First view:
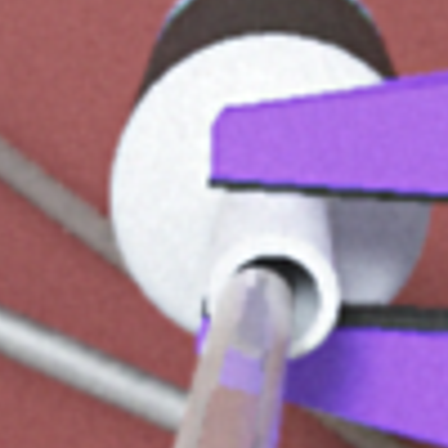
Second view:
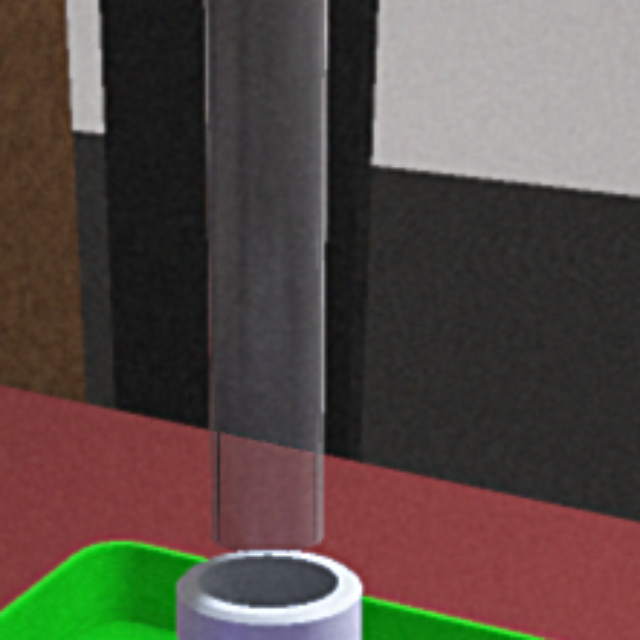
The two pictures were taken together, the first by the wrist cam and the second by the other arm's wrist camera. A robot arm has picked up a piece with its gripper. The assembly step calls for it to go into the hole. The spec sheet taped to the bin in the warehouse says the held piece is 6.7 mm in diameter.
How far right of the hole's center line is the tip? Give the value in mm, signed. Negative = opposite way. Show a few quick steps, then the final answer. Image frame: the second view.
Tip at x=267, y=536, hole at x=268, y=580
Gap along the axis ≈ 2.2 mm
Pushed straight in, it lands at x=267, y=571
Its miss has a component of 1.8 px left
Scale that way ≈ 16.57 px/mm
Offset = 1.8 / 16.57 = 0.1 mm
Answer: -0.1
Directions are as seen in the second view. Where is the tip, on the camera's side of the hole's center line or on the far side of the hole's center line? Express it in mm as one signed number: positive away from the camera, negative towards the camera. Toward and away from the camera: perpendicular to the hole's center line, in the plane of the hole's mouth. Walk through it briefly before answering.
The second view: tip at x=267, y=536, hole at x=268, y=580
The first view: tip at x=255, y=307, hole at x=272, y=300
Let g be the gap along the axis, d the offset away from the second view's camera, and s the offset to the right in the second view
s ≈ -0.1 mm
In the second view it looks 2.6 mm out along the axis: 0.93 g + 0.38 d = 2.6
In the first view it looks -1.5 mm across the axis (right is positive): -1.0 d + 0.07 s = -1.5
Solving: g = 2.2 mm, d = 1.5 mm
Answer: 1.5
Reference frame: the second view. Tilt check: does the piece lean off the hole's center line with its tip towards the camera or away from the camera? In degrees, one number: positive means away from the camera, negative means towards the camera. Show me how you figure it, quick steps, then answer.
If it were straight, the piece would be seen about 70° from end-on
It's seen about 73° from end-on
Its back end leans 73 - 70 = 3° away from the camera, so its tip points towards the camera
Answer: -3
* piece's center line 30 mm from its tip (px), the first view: x=231, y=418
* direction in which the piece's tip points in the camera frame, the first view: [0.10, -0.26, 0.96]
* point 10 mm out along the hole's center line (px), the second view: x=268, y=419
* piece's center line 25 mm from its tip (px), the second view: x=266, y=109
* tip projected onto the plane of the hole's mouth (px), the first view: x=255, y=300
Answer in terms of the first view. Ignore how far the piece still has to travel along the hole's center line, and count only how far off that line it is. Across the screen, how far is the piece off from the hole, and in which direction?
1.5 mm to the left
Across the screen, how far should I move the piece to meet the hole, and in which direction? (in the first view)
1.5 mm to the right
